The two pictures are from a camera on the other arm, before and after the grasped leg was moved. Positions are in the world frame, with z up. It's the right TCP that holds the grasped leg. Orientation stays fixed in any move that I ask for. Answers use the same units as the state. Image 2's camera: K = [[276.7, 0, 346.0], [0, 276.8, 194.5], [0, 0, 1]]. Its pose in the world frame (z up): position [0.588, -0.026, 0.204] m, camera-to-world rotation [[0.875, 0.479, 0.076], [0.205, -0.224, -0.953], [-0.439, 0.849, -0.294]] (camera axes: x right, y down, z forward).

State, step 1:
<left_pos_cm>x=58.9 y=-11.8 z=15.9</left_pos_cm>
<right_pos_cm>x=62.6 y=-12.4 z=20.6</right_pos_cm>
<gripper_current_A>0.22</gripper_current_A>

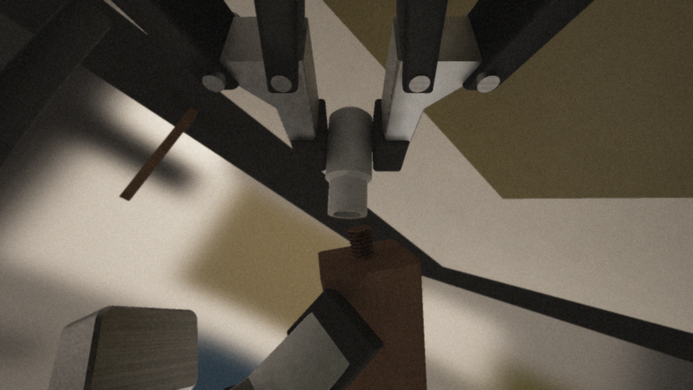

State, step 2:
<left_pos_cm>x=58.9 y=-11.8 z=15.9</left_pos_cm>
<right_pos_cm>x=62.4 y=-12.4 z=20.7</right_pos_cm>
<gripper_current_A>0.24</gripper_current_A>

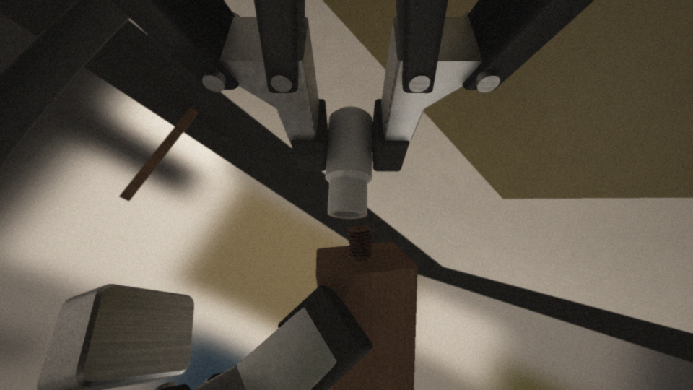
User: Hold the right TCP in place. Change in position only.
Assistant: x=0.0 y=0.0 z=0.0

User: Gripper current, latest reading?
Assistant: 0.24 A
